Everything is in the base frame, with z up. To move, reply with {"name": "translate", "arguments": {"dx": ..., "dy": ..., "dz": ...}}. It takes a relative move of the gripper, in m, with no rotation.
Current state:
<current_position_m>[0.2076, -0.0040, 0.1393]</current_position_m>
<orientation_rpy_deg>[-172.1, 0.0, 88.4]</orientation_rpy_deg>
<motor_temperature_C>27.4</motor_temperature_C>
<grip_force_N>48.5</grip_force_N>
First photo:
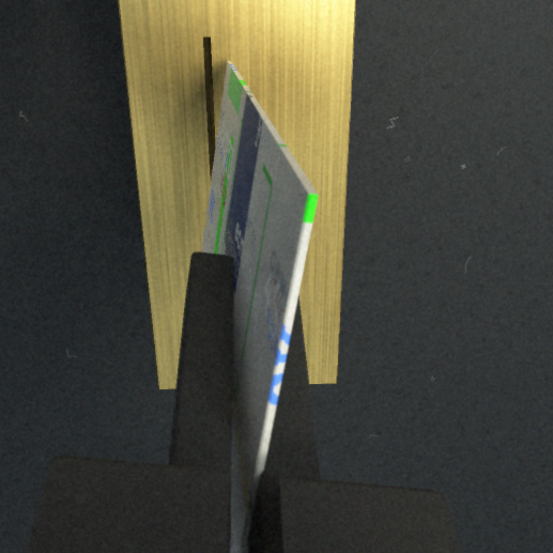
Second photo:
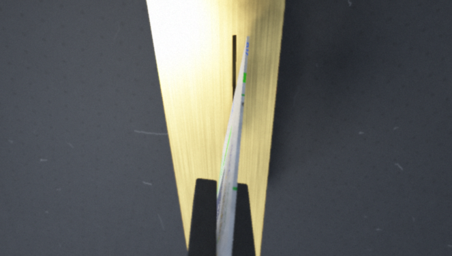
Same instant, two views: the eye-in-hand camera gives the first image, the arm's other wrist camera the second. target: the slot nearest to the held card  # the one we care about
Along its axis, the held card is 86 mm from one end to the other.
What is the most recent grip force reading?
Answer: 48.5 N
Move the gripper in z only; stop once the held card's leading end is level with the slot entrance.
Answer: {"name": "translate", "arguments": {"dx": 0.0000, "dy": 0.0000, "dz": -0.0058}}
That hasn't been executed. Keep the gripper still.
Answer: {"name": "translate", "arguments": {"dx": 0.0000, "dy": 0.0000, "dz": 0.0000}}
